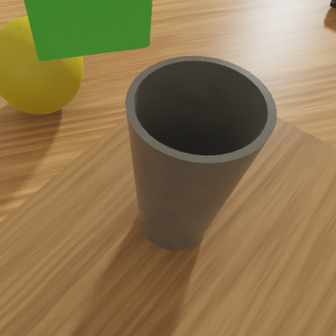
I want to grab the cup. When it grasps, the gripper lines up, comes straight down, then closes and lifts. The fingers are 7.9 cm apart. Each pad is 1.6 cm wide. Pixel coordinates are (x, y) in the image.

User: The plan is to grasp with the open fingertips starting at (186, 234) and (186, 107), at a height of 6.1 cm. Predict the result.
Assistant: It's held firmly, and lifts cleanly.
